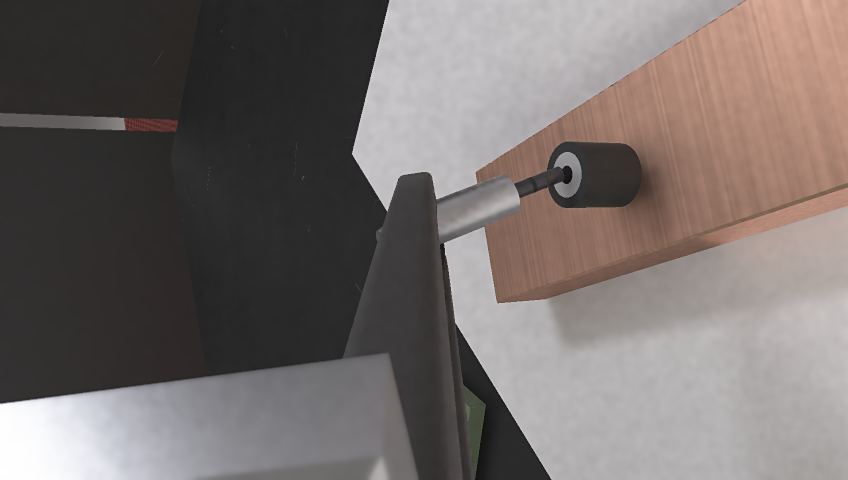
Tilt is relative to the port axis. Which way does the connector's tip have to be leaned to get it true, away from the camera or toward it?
Away

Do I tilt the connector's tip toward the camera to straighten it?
No.

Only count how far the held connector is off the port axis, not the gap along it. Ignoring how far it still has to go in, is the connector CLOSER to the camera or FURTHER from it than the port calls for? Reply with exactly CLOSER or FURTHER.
FURTHER

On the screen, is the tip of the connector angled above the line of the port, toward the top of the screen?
Yes
